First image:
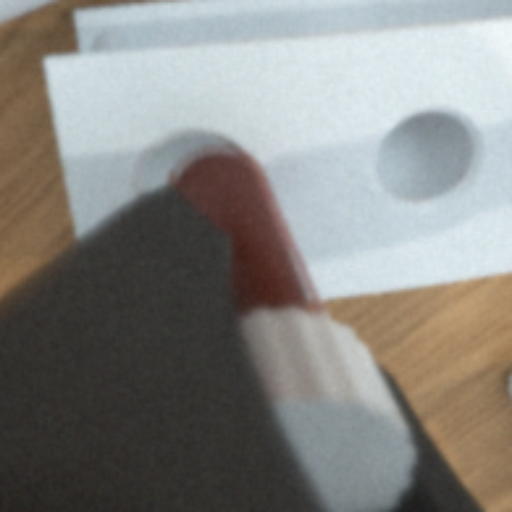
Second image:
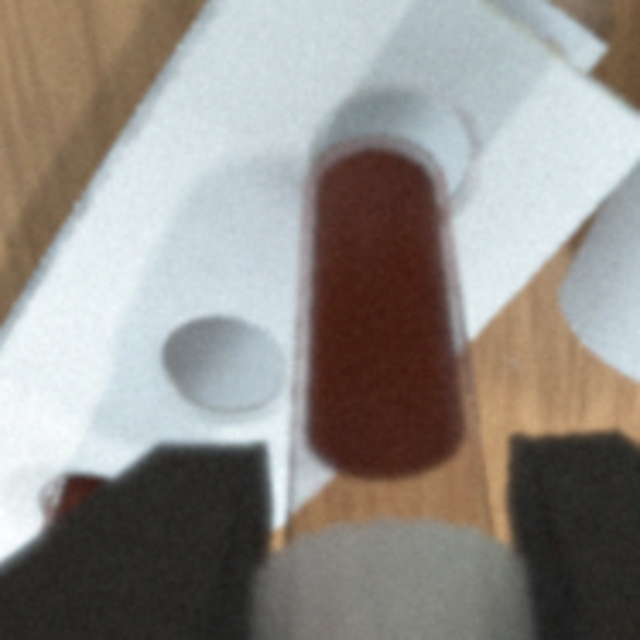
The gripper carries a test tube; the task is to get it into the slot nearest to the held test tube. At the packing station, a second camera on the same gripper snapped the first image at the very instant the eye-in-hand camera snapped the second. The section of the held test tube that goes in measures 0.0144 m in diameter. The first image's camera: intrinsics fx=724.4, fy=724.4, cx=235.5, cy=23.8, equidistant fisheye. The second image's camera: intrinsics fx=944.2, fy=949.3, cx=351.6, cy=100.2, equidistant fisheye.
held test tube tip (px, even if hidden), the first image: (216, 189)
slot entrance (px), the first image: (194, 185)
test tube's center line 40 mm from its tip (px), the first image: (262, 363)
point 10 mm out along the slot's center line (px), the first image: (193, 222)
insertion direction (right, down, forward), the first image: [-0.04, -0.29, 0.96]
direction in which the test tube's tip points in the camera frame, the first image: [-0.13, -0.19, 0.97]
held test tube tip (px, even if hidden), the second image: (375, 188)
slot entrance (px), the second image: (396, 163)
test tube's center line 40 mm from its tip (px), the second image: (388, 536)
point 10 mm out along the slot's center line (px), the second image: (399, 215)
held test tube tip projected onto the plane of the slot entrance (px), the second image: (375, 183)
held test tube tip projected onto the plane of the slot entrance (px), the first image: (216, 185)
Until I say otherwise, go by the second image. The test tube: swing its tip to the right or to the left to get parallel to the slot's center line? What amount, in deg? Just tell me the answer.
right, 1°
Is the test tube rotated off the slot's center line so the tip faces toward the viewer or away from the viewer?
toward
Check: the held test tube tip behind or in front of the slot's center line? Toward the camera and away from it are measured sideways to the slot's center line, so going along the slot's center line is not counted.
behind
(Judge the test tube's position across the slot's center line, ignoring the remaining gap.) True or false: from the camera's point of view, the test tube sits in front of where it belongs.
False
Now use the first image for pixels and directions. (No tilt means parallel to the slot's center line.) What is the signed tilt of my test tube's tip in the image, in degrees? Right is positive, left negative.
-5°
